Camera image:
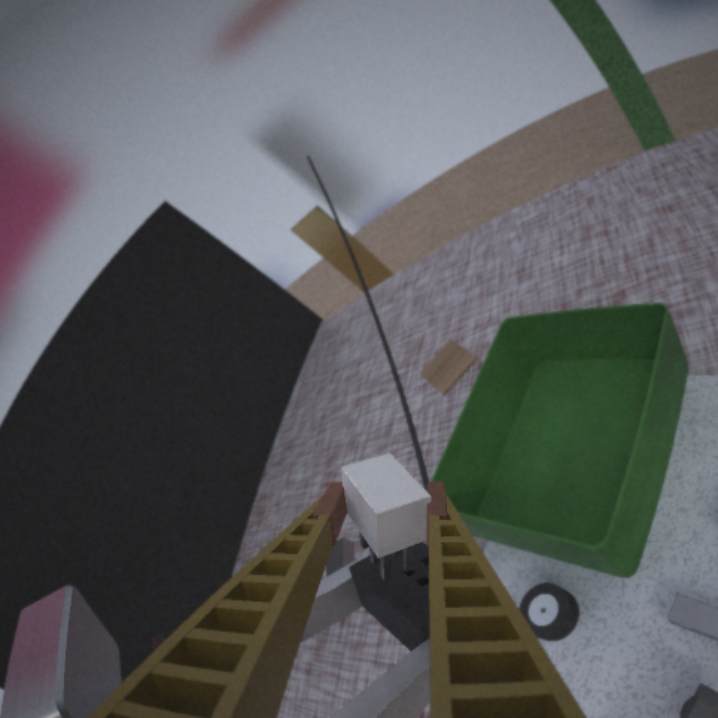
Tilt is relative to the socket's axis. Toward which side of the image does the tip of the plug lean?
Left

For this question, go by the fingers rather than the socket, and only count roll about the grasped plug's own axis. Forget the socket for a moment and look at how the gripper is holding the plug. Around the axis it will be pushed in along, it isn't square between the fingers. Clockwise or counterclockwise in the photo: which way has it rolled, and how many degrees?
counterclockwise, 31.0 degrees

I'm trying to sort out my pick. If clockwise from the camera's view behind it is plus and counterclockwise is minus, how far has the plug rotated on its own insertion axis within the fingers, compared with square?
-31.0°

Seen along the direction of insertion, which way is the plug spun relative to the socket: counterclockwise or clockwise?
It's spun clockwise.

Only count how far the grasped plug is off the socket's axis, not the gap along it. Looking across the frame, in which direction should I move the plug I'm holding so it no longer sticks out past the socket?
To the right.

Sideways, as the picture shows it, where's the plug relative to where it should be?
Too far left

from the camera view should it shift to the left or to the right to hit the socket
to the right

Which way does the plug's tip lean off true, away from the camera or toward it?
Away

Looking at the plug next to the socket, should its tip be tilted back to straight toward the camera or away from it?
Its tip should be tilted back toward the camera.
